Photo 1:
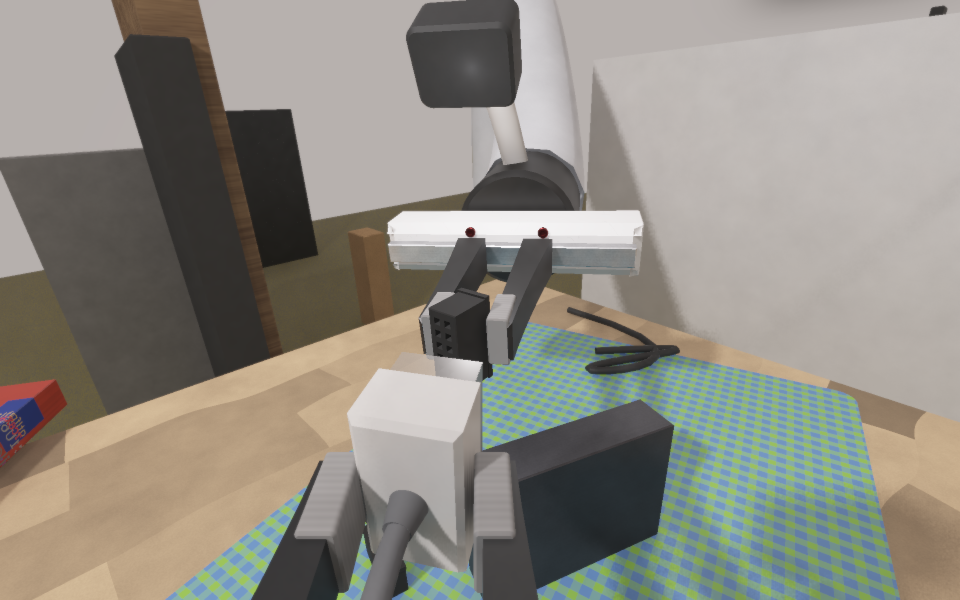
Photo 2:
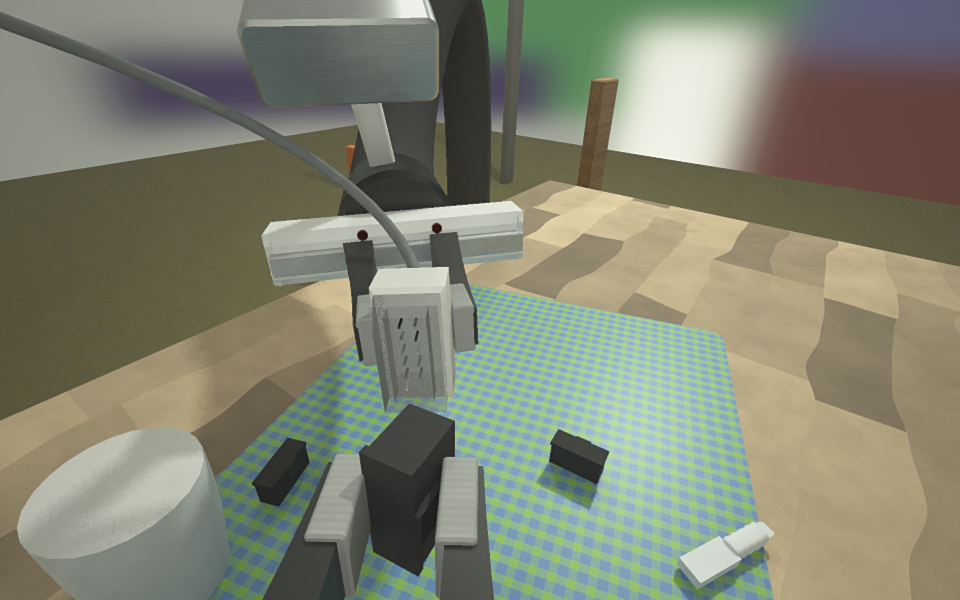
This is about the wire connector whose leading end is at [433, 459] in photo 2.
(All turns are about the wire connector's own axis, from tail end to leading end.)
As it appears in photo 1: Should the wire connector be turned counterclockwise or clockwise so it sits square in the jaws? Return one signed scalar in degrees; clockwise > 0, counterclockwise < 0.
-0.5
